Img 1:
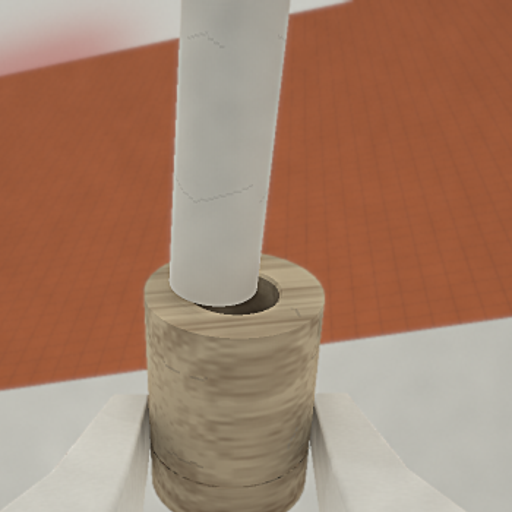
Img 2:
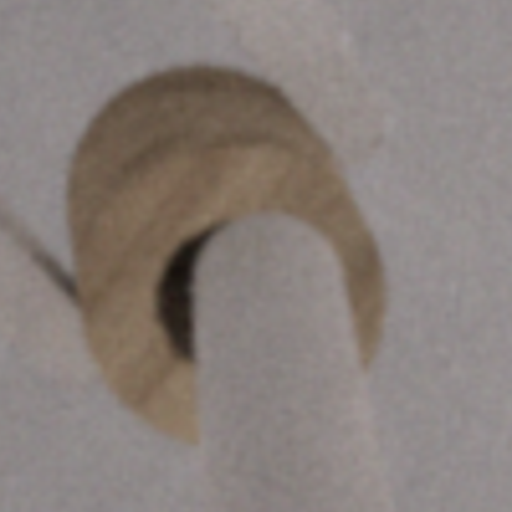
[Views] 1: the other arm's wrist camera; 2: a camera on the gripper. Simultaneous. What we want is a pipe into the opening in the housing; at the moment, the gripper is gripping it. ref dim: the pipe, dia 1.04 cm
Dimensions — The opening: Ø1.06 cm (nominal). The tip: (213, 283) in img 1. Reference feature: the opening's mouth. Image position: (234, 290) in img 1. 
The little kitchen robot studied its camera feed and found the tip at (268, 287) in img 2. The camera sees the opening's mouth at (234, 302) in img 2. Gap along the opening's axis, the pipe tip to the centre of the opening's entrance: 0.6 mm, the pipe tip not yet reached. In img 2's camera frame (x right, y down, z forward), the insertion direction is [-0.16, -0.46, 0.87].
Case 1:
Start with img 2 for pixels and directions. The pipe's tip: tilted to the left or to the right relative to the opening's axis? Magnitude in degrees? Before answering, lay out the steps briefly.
Tip at (268, 287)
30 mm back along its center line: (286, 427)
If it were straight, that would be at (317, 419)
The difference has a component of 31.9 px to the left
At about 16.76 px/mm, that's 31.9 / 16.76 = 1.9 mm
Its rear end leans asin(1.9 / 30) = 4° that way, so its tip points to the right
So: 4° right

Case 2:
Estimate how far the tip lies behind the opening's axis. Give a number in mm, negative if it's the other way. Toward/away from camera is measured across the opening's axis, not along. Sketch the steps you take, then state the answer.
Img 2: tip at (268, 287), opening at (234, 302)
Img 1: tip at (213, 283), opening at (234, 290)
Let g be the gap along the axis, d the offset away from img 2's camera, and s the offset to the right in img 2
s ≈ 2.5 mm
In img 2 it looks -0.2 mm out along the axis: 0.27 g + 0.96 d - 0.02 s = -0.2
In img 1 it looks 0.8 mm out along the axis: 0.88 g + 0.45 d + 0.16 s = 0.8
Solving: g = 0.6 mm, d = -0.3 mm
So: -0.3
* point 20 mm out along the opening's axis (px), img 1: (239, 119)
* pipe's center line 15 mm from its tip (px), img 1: (223, 160)
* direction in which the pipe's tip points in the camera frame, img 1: [-0.10, 0.79, 0.61]
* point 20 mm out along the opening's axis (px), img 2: (261, 387)
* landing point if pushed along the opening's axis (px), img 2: (267, 285)
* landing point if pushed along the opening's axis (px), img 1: (213, 287)

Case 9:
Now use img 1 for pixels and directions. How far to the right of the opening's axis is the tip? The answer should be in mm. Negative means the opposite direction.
-2.5
